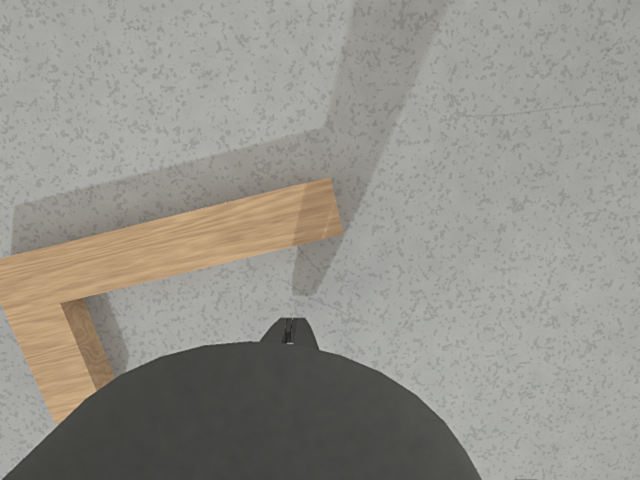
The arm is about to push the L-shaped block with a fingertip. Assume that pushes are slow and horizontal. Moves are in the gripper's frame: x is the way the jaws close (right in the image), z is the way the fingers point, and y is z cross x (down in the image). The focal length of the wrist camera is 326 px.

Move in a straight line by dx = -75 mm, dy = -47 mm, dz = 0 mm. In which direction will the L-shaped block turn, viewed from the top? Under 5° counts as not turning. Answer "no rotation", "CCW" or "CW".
CCW

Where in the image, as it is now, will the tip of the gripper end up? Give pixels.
[119, 223]

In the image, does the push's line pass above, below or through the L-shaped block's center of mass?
Above it
